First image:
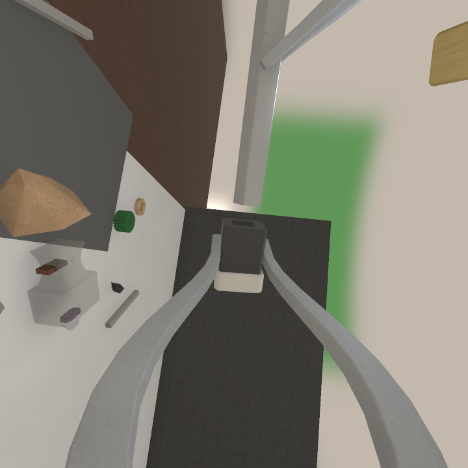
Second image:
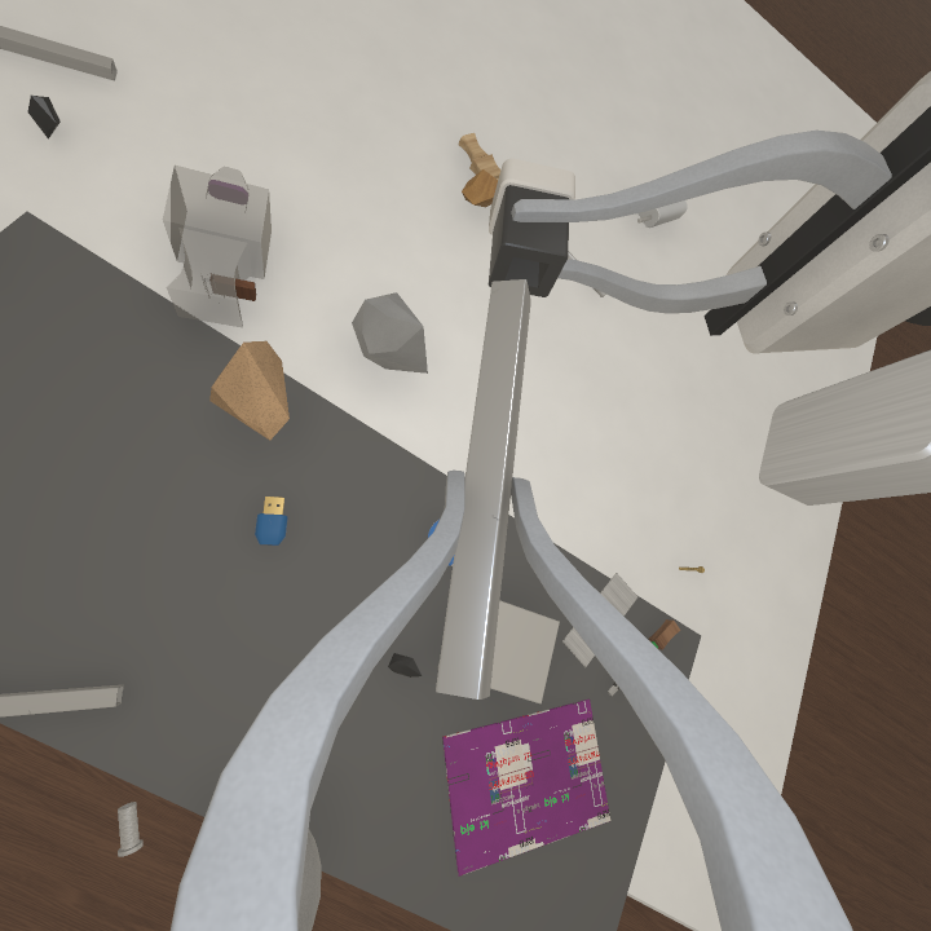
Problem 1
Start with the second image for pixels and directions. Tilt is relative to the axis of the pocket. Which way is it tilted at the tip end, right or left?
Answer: right
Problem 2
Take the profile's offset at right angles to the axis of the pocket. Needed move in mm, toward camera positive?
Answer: -1.8 mm
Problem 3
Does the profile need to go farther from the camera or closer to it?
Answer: Farther from the camera, by 1.8 mm.
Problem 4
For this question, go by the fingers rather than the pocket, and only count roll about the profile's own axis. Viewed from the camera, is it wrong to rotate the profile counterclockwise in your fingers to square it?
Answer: Yes
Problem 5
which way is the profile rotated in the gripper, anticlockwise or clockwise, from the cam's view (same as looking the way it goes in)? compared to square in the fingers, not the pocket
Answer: anticlockwise
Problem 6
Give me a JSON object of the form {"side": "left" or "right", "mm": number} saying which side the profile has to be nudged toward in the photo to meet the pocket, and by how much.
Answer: {"side": "right", "mm": 3.8}
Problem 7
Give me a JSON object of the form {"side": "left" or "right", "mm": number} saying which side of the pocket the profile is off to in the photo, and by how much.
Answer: {"side": "left", "mm": 3.8}
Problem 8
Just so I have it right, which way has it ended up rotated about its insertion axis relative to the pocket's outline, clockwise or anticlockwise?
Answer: Anticlockwise
